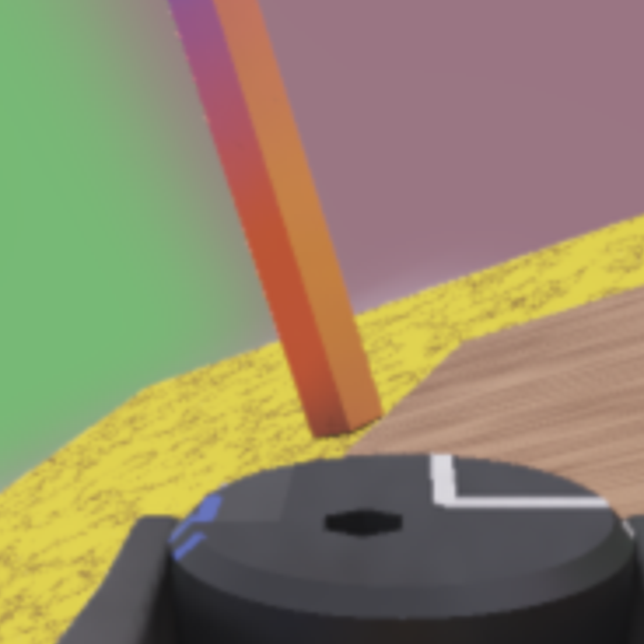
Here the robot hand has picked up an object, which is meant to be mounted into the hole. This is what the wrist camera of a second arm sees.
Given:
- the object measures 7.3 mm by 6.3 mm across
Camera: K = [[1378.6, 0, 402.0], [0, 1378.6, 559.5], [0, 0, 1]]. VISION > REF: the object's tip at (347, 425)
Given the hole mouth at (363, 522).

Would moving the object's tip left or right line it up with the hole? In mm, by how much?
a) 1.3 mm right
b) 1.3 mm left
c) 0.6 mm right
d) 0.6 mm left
a

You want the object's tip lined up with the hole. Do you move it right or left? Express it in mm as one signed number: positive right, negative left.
1.3
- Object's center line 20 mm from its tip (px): (272, 190)
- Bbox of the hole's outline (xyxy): [323, 509, 403, 536]
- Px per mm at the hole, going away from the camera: 3.7

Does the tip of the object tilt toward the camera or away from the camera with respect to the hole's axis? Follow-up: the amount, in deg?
1 degree away

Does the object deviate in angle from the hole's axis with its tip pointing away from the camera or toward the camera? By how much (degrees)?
1 degree away
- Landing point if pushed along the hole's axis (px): (348, 522)
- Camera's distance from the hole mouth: 11.9 cm

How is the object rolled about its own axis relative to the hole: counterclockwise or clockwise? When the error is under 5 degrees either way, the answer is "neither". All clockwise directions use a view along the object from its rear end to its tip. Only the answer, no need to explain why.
Counterclockwise

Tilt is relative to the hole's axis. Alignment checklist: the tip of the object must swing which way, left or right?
left
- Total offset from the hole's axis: 1.3 mm
